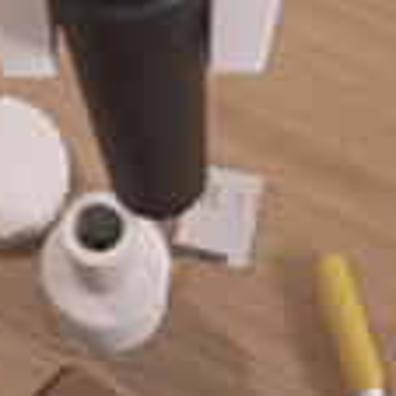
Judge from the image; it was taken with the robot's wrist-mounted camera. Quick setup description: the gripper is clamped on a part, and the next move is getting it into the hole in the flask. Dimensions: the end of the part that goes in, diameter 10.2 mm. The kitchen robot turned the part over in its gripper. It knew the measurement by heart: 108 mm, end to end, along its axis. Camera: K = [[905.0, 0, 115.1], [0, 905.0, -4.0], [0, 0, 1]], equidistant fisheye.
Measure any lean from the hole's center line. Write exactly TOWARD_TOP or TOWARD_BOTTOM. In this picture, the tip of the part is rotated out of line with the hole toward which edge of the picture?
TOWARD_BOTTOM

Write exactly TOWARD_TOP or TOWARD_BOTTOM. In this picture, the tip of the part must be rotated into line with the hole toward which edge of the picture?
TOWARD_TOP

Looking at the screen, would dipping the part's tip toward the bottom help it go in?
No

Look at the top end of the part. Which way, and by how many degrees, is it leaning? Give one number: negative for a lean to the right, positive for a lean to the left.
+4°

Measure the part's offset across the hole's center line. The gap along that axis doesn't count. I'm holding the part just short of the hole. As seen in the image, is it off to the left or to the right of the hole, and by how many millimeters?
To the right, 14.7 mm
